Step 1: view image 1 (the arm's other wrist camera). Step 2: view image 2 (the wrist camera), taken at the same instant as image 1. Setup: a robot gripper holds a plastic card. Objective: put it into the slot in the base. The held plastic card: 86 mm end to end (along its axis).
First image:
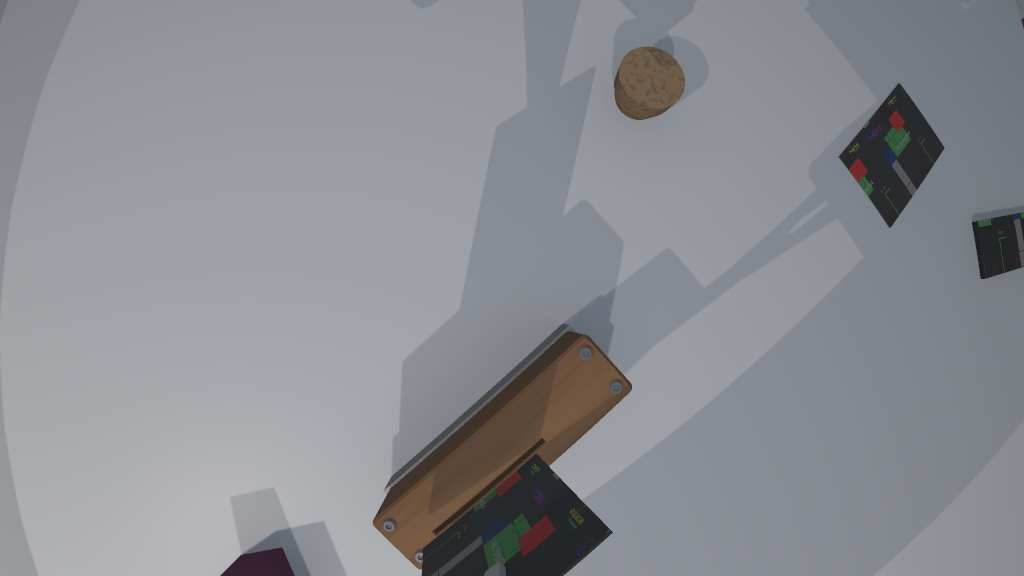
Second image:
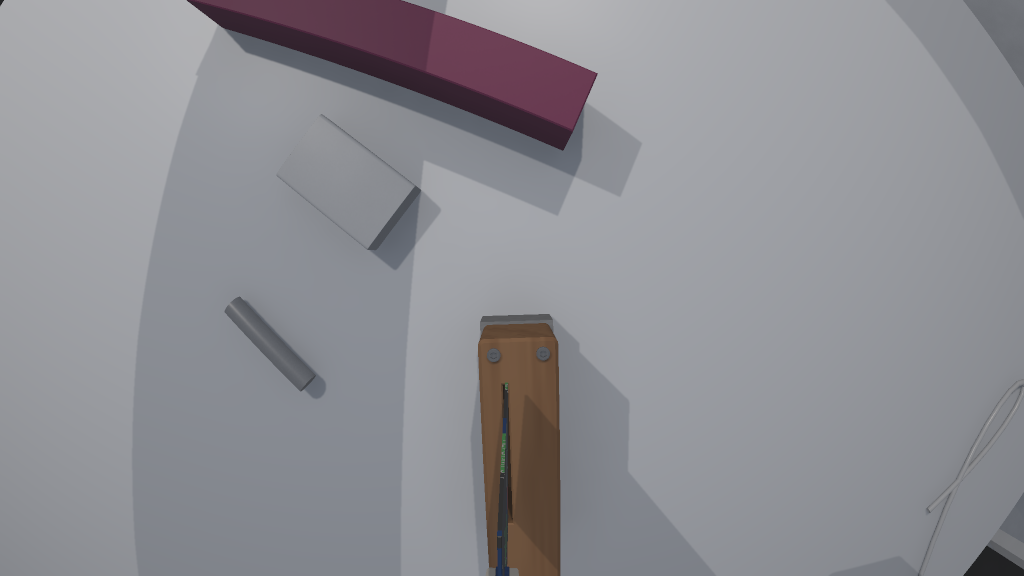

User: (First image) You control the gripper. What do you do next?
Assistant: Swing the plastic card's back end 5 degrees left and 4 degrees to the far side, pivoting on its leading end. Shift the plastic card 2.9 mm right and 3.1 mm to the near side. Then guide it straight in.
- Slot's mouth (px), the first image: (488, 488)
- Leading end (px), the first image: (480, 502)
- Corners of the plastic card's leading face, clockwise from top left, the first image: (426, 545), (533, 455), (535, 457), (427, 547)
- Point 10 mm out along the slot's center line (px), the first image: (488, 497)
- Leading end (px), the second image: (506, 454)
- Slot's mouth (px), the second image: (507, 457)
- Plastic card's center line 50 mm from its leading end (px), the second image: (504, 538)
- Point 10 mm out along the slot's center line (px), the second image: (507, 468)
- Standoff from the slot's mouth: 7.4 mm
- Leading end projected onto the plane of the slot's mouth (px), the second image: (506, 447)
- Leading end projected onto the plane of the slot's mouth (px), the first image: (480, 496)
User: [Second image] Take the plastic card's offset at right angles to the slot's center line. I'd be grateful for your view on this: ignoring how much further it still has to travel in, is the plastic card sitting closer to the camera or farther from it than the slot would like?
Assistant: closer
